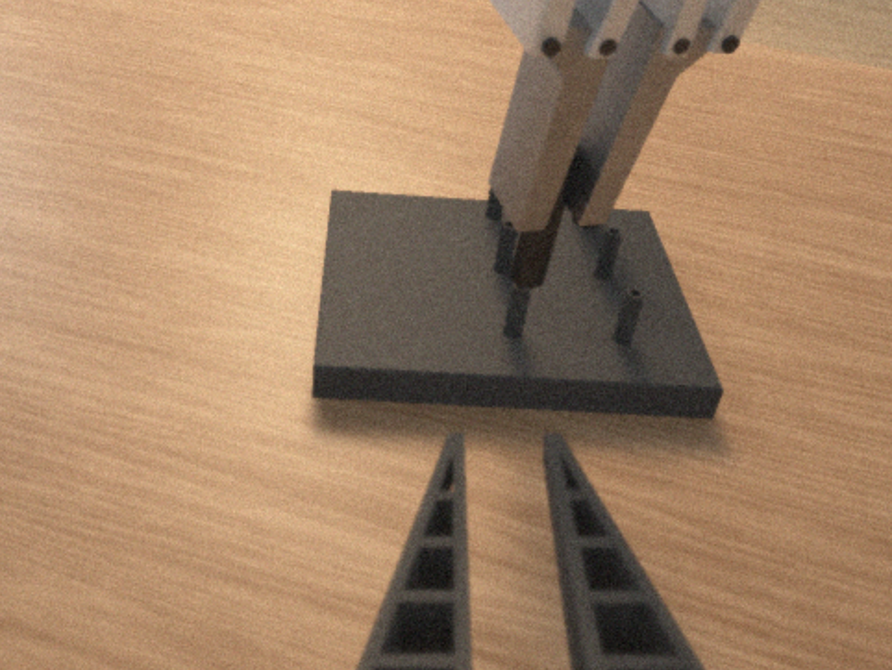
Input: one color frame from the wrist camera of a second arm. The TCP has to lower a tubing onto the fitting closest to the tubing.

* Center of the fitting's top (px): x=521, y=286
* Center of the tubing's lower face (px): x=526, y=278
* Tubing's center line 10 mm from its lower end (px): x=533, y=252
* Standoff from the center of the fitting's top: 4.4 mm
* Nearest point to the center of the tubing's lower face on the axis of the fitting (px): x=523, y=274
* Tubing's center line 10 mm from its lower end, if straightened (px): x=531, y=251
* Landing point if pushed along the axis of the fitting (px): x=524, y=289

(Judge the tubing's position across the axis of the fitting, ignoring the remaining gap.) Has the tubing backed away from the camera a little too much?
No

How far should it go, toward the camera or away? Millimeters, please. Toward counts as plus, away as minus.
-1.6 mm

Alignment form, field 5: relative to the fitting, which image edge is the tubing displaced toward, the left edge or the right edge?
Right edge
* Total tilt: 3 deg
